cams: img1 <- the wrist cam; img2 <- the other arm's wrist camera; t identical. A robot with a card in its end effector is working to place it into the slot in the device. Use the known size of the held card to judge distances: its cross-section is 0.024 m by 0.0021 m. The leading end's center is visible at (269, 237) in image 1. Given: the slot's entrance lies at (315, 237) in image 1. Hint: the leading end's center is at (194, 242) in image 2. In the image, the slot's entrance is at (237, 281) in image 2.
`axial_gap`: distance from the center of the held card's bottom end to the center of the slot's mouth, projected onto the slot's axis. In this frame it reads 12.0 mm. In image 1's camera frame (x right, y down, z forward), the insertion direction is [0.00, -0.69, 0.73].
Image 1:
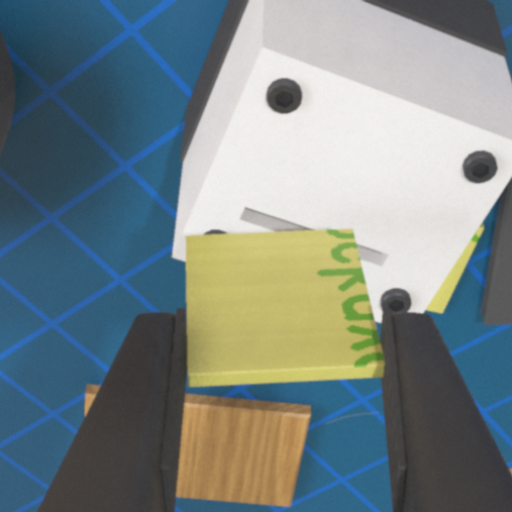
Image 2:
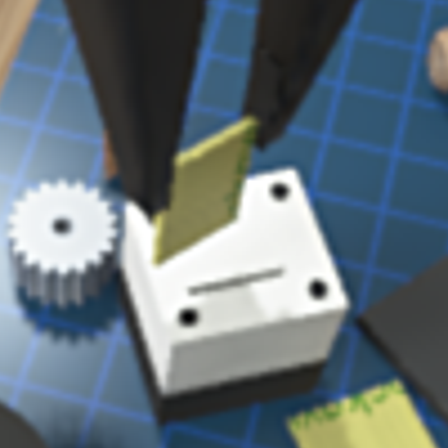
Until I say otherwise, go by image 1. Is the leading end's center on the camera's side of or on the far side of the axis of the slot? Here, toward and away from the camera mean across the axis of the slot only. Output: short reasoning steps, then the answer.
Image 1: leading end at (269, 237), slot at (315, 237)
Image 2: leading end at (194, 242), slot at (237, 281)
Let g be the gap along the axis, d the offset away from image 1's camera, and s the offset to the right in image 1
s ≈ -6.8 mm
In image 1 it looks -0.2 mm out along the axis: 0.6 g + 0.8 d + 0.03 s = -0.2
In image 2 it looks 6.4 mm out along the axis: 0.52 g - 0.53 d + 0.67 s = 6.4
Solving: g = 11.9 mm, d = -9.0 mm
=> camera's side

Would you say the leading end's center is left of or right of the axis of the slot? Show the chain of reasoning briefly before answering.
Leading end at (269, 237), slot at (315, 237)
Gap along the axis ≈ 12.0 mm
Pushed straight in, it lands at (270, 189)
Its miss has a component of 44.4 px left
Scale that way ≈ 6.48 px/mm
Offset = 44.4 / 6.48 = 6.9 mm
=> left

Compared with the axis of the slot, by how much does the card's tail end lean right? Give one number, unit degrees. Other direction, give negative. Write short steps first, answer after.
Leading end at (269, 237)
30 mm back along its center line: (285, 366)
If it were straight, that would be at (267, 383)
The difference has a component of 19.0 px right
At about 8.09 px/mm, that's 19.0 / 8.09 = 2.3 mm
Its tail end leans asin(2.3 / 30) = 4° that way, so its leading end points left
=> 4

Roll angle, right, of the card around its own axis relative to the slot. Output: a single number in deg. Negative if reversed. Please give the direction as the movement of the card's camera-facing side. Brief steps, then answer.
Across its leading end, its midline runs from (185, 241) to (352, 233)
Matched to the slot, that would run from (190, 213) to (345, 260)
So it's rolled about 22° left
=> -22

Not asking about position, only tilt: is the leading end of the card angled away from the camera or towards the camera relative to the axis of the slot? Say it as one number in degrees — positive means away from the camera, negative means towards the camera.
5

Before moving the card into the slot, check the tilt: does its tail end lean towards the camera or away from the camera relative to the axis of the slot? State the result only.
towards
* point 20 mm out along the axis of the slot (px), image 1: (318, 321)
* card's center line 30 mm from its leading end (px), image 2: (208, 150)
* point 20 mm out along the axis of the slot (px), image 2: (248, 235)
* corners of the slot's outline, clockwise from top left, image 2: (185, 287), (285, 265), (289, 275), (188, 296)
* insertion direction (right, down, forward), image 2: [0.02, 0.45, 0.89]
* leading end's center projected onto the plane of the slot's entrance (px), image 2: (190, 269)
